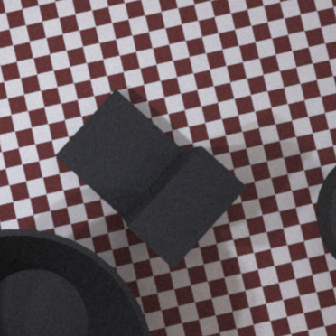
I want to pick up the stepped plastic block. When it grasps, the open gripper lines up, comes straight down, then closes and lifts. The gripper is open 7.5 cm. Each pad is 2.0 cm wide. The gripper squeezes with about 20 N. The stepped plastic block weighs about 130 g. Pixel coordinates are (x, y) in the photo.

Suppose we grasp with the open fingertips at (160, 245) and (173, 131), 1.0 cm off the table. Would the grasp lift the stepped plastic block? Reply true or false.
false
